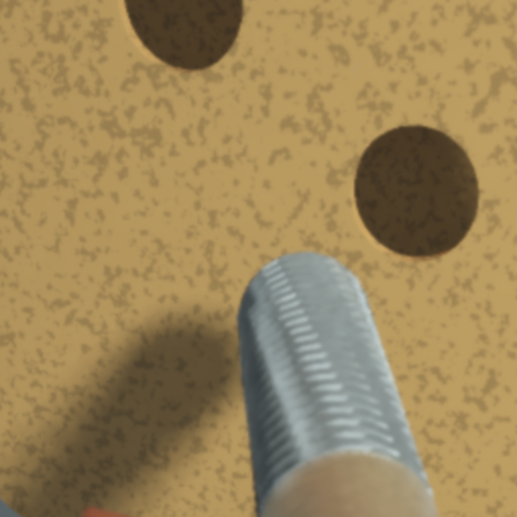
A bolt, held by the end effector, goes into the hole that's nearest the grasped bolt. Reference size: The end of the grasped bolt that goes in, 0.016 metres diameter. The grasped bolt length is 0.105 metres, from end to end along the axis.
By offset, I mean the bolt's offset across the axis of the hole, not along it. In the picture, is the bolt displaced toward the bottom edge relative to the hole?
Yes

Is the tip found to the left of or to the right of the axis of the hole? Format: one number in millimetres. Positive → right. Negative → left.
-7

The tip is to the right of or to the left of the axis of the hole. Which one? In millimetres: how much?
7 mm left

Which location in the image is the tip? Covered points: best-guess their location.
[302, 315]

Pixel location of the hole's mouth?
[413, 195]

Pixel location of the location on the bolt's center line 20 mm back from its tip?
[316, 380]

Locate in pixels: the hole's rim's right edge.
[478, 201]

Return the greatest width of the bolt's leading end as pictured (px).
122

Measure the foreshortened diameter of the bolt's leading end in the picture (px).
117

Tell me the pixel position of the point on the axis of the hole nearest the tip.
[365, 253]

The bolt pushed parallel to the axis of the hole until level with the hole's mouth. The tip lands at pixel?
[354, 252]

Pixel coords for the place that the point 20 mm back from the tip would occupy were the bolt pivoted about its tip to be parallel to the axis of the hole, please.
[247, 379]
